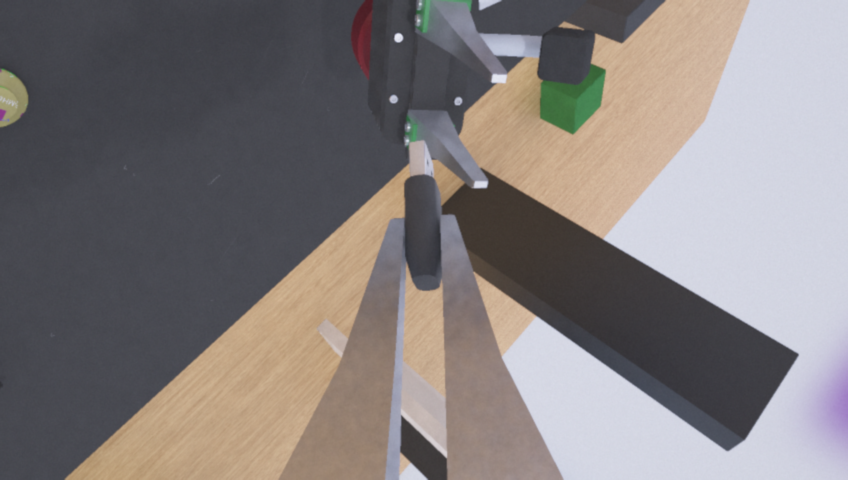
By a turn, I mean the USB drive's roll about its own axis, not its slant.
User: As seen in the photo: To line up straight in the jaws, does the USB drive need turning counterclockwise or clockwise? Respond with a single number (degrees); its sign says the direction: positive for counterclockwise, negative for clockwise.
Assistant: -8.2
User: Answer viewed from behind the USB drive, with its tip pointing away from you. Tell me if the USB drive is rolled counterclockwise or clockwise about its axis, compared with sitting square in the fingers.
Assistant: counterclockwise
